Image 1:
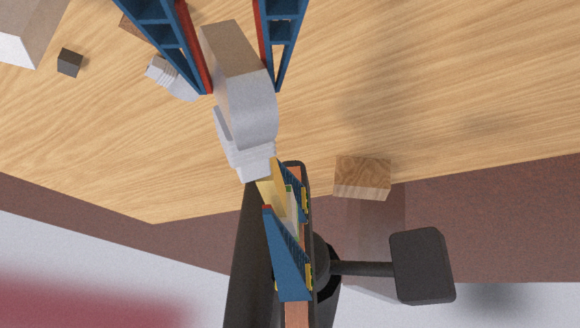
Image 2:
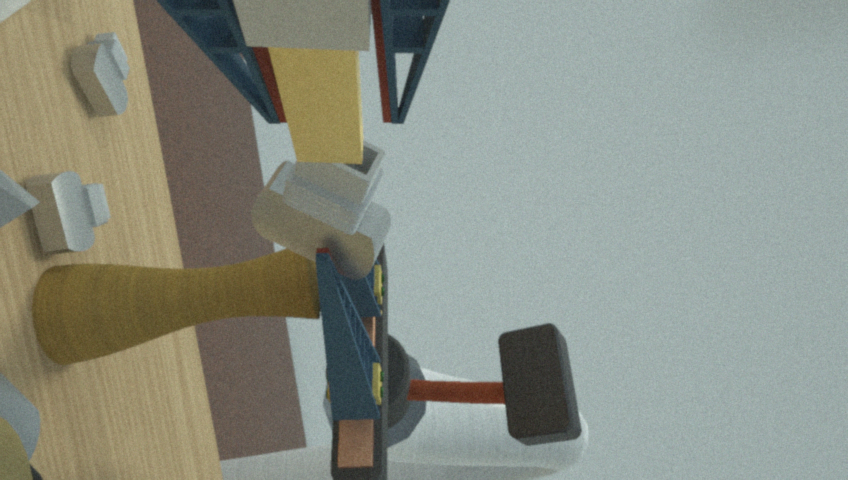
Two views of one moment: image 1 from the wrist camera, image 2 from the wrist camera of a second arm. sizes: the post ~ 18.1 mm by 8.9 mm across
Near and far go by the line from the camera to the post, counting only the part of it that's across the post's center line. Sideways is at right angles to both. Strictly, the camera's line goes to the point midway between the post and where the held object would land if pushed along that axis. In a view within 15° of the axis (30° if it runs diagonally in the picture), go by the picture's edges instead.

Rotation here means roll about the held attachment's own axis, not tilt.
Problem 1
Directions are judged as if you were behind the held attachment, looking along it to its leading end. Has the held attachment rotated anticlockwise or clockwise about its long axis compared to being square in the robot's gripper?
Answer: anticlockwise
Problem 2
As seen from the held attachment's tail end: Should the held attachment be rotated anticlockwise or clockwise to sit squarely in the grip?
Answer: clockwise
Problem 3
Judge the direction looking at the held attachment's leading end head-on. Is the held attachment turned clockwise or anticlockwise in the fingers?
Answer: clockwise
